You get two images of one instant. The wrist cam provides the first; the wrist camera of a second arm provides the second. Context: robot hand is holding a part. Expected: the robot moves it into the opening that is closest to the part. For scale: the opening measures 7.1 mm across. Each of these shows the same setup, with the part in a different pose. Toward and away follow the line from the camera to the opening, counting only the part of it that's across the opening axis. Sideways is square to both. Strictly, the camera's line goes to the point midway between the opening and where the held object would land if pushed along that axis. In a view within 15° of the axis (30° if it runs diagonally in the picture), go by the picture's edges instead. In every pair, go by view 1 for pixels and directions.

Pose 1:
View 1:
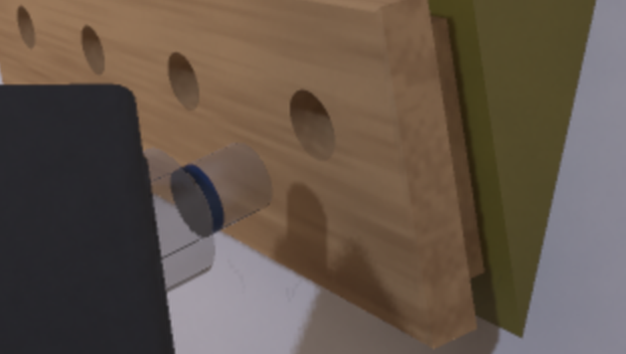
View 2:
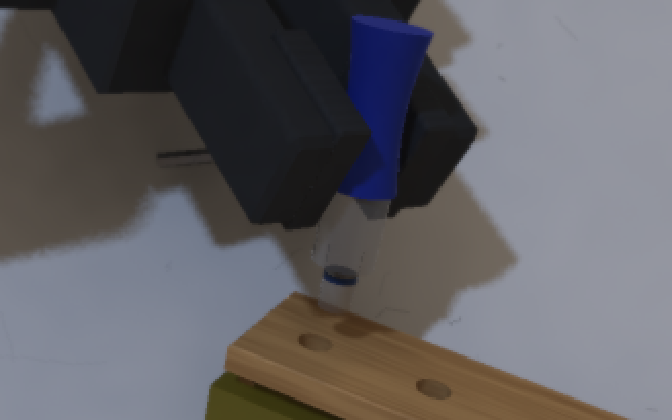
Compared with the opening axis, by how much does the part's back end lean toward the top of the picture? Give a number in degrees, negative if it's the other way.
-5
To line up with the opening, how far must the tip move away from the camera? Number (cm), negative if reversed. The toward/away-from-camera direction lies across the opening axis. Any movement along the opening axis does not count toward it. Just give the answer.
-0.23
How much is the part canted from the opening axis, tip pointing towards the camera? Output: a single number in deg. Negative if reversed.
-1
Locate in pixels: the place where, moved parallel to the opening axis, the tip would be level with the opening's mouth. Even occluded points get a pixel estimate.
(309, 152)

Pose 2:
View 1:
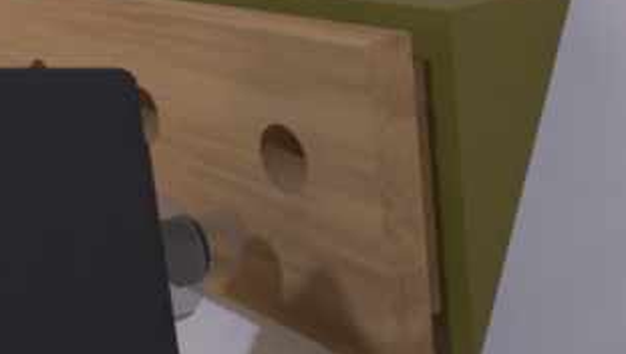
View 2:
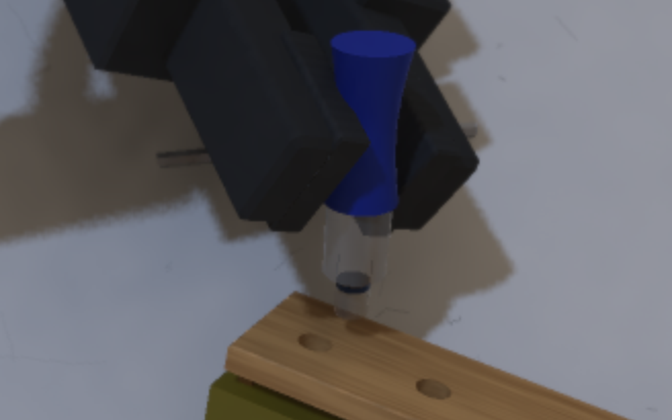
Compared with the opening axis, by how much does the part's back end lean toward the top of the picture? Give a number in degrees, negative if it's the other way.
3
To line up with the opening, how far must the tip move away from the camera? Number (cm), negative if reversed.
-0.62
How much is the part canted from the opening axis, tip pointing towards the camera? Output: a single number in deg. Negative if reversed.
-9
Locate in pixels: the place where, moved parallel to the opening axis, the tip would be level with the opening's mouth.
(266, 226)

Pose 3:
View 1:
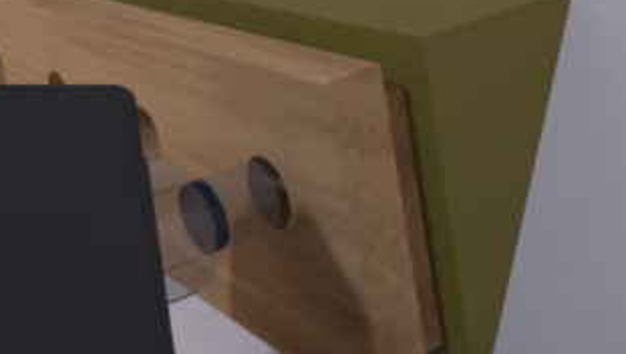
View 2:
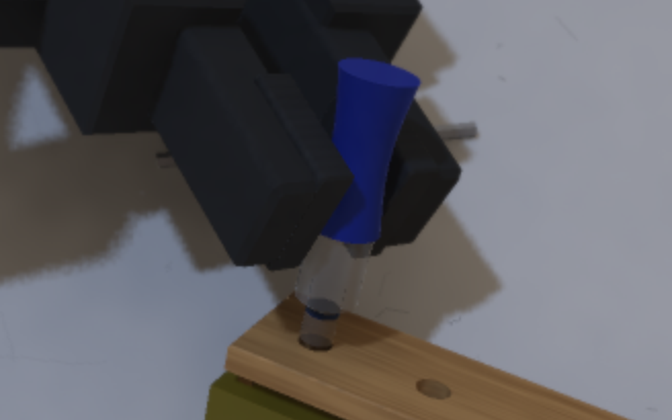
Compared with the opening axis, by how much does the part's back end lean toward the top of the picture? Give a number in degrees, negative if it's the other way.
0
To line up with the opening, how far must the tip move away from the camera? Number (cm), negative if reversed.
0.00
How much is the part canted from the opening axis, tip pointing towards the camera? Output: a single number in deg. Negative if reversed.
0
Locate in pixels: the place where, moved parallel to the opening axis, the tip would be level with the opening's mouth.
(268, 192)
